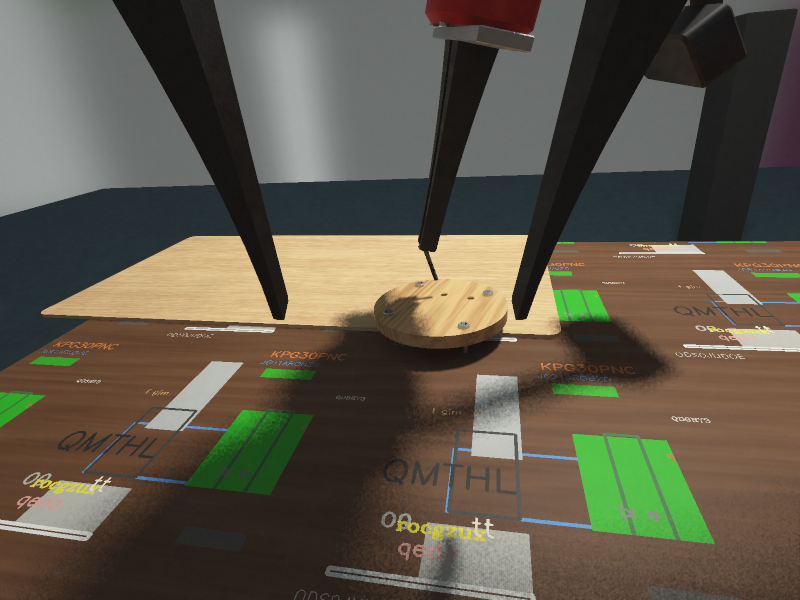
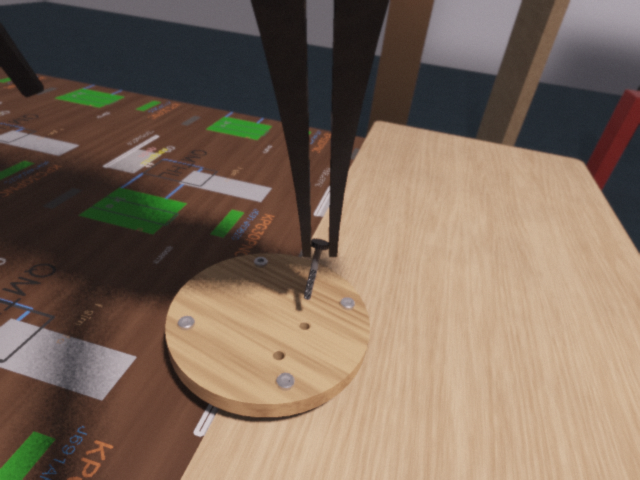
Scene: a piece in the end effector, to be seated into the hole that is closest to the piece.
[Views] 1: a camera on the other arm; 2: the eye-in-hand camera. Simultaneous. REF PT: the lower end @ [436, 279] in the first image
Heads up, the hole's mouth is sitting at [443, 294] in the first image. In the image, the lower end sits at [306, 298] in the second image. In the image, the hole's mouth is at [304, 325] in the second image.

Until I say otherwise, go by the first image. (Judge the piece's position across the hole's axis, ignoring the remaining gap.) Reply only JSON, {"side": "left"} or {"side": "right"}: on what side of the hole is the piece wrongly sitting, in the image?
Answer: {"side": "left"}
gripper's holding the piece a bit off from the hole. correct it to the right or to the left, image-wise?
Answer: to the right
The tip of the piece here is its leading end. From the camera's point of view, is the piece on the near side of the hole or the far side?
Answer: The near side.
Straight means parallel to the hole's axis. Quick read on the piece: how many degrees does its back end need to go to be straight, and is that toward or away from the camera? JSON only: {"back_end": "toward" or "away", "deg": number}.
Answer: {"back_end": "toward", "deg": 5.0}
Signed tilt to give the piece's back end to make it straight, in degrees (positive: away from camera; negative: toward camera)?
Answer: -5.0°
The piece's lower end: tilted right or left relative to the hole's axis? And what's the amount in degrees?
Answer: right, 17.4°
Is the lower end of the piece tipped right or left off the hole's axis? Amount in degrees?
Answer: right, 17.4°
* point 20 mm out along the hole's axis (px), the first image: [443, 265]
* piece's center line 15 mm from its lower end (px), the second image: [315, 264]
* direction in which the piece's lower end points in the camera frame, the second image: [-0.22, 0.93, 0.31]
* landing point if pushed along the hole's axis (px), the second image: [304, 317]
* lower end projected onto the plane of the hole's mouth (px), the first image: [436, 294]
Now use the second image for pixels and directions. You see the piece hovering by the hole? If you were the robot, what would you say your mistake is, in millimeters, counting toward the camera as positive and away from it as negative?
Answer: -5 mm
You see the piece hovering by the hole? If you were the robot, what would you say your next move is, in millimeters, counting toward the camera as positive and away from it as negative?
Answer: +5 mm
